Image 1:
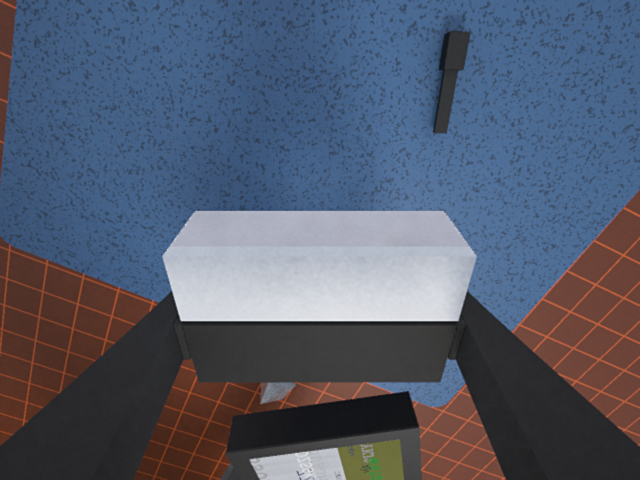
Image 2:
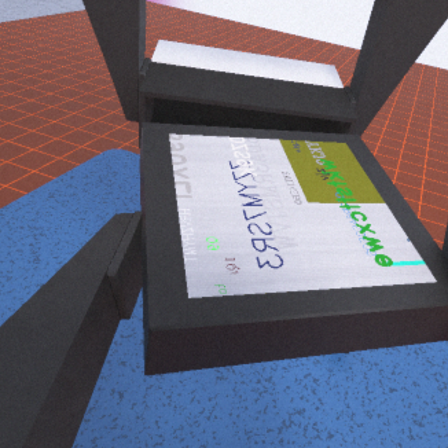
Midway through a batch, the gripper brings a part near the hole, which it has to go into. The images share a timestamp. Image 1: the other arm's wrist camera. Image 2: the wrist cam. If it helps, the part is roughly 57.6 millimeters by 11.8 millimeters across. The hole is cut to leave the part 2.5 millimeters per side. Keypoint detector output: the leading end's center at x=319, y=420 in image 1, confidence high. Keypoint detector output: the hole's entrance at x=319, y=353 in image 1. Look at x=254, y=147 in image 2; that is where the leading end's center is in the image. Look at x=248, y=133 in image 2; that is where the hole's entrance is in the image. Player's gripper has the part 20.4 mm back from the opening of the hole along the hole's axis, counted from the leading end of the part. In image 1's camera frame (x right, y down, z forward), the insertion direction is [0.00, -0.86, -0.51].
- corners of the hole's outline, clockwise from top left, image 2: x=144, y=96, x=351, y=122, x=337, y=166, x=143, y=144
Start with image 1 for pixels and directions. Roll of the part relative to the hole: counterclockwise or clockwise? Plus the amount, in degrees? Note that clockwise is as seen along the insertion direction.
clockwise, 2°
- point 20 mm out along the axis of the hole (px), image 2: x=249, y=171
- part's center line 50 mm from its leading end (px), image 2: x=312, y=301
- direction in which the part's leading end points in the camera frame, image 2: [-0.25, -0.57, 0.78]
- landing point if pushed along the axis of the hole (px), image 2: x=252, y=110
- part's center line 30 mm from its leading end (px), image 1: x=334, y=469
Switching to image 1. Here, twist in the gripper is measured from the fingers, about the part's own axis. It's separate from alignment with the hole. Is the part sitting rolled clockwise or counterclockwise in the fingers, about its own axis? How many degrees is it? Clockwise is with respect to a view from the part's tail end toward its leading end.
clockwise, 15°
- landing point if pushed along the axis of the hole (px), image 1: x=319, y=377
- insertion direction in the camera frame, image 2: [-0.08, -0.57, 0.82]
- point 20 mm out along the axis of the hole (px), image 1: x=319, y=394
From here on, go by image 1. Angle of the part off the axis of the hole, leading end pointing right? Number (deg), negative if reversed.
-10
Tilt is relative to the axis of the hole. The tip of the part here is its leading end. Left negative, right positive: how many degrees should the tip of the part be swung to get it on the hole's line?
10°
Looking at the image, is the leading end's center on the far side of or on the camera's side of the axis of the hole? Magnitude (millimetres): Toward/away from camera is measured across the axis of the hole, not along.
camera's side, 8 mm
